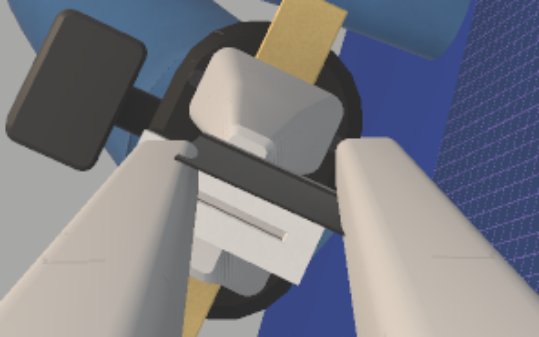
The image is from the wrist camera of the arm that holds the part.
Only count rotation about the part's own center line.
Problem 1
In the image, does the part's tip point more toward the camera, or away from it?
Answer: away
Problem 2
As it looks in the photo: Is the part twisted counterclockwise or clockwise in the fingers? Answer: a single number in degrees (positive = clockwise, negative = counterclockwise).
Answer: 24.8
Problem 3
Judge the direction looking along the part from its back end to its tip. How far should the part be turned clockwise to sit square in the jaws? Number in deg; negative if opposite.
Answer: -24.8
